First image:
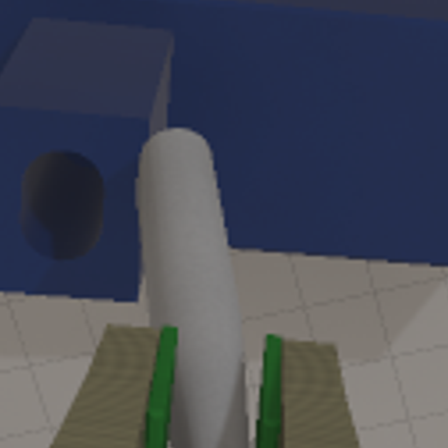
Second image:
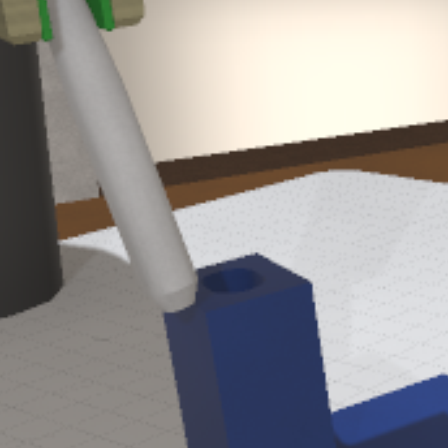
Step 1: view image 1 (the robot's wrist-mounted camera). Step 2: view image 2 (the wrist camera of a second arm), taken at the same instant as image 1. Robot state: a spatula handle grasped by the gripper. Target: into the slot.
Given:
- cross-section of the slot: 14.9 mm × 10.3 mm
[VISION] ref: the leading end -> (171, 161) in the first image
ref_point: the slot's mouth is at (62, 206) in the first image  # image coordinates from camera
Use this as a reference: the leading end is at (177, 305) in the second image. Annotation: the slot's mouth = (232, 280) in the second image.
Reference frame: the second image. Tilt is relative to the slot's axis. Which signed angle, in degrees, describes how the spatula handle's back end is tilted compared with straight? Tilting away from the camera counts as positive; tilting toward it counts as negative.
+5°

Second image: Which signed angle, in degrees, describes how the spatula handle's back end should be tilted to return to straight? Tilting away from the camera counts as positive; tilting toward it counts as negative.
-5°

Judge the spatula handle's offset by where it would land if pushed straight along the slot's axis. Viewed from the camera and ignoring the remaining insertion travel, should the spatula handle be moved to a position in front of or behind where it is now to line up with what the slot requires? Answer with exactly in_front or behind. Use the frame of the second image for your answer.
behind

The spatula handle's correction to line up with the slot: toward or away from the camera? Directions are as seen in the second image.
Away

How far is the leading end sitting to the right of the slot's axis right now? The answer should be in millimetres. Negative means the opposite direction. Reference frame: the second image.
-10.3

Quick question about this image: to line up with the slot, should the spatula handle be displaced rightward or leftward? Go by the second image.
It should be displaced rightward.

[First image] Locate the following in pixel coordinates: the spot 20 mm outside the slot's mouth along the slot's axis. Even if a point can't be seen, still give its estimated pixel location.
(39, 268)

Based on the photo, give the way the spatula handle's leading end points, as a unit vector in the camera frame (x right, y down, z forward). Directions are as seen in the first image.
[-0.17, -0.46, 0.87]

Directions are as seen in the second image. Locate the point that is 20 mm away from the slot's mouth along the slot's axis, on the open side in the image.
(215, 178)

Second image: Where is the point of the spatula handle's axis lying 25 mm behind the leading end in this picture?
(127, 174)

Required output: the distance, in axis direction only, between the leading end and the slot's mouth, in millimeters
0.9

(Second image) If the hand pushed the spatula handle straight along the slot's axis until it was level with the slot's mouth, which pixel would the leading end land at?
(178, 310)

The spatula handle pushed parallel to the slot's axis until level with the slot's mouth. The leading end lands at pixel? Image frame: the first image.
(172, 158)
